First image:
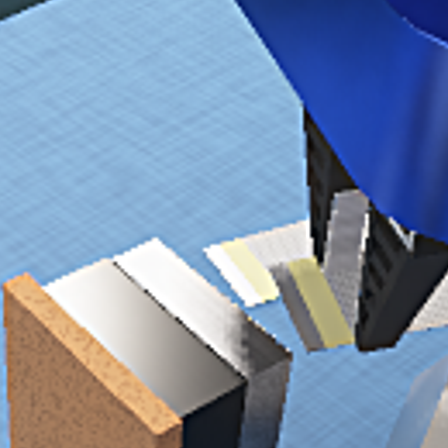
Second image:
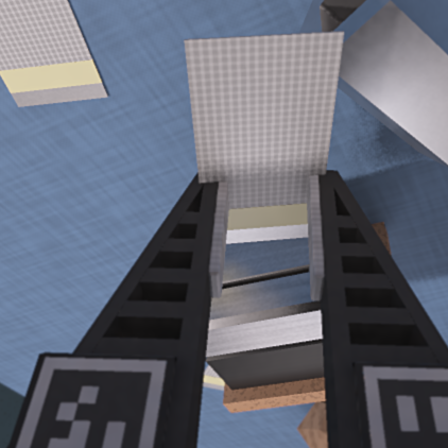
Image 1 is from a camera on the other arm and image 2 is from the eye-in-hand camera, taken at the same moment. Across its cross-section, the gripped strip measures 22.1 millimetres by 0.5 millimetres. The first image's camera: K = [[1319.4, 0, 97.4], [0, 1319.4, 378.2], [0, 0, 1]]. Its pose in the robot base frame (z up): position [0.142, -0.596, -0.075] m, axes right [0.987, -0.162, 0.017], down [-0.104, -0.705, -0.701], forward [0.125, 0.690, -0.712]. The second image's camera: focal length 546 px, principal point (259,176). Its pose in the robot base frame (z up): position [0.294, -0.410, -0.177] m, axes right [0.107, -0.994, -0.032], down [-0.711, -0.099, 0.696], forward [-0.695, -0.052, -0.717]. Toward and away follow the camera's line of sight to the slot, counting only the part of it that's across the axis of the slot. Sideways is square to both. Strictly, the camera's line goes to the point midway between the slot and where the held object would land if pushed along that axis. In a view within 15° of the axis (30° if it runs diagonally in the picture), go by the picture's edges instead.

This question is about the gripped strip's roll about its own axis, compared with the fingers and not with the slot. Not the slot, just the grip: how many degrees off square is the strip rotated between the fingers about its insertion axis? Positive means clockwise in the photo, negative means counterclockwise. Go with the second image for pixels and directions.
-7.7°

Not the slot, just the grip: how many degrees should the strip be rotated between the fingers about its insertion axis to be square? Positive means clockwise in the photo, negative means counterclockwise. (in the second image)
7.7°

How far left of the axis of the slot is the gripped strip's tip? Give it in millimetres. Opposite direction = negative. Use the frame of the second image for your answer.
-3

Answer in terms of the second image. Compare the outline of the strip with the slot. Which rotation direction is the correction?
Clockwise

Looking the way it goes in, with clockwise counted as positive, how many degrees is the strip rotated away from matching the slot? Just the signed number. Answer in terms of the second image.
-7.7

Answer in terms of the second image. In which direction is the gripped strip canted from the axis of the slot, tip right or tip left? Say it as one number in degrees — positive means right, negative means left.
-18.5

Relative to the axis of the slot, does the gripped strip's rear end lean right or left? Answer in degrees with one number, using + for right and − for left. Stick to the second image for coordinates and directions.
18.5

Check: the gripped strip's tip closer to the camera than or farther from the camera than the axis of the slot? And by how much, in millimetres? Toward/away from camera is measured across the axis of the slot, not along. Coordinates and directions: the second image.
closer, 3 mm

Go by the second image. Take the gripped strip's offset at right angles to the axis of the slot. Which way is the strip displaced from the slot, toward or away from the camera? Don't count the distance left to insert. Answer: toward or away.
toward

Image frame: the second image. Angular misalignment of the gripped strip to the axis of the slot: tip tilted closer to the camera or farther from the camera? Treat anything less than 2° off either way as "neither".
farther

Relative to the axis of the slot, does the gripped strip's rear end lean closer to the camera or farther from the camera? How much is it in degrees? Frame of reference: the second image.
closer, 10.6°
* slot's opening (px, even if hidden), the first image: (219,326)
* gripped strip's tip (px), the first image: (286,308)
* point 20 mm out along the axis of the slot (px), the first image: (297,286)
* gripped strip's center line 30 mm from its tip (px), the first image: (429,280)
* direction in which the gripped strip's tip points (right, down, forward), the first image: [-0.97, 0.19, -0.18]
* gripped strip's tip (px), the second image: (262,239)
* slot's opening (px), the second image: (265,276)
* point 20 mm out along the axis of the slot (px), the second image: (229,218)
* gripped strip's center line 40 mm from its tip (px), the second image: (264,67)
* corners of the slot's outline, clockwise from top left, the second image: (216,283), (317,263), (317,269), (216,289)
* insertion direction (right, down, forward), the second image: [0.36, 0.68, 0.64]
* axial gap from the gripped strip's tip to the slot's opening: 13 mm
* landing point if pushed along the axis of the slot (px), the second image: (284,277)
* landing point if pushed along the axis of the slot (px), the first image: (234,335)

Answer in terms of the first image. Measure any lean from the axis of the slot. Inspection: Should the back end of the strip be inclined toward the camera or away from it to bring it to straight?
The back end should be inclined 14.0° away from the camera.

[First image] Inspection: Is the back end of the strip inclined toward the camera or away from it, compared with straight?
The back end is inclined 14.0° toward the camera.
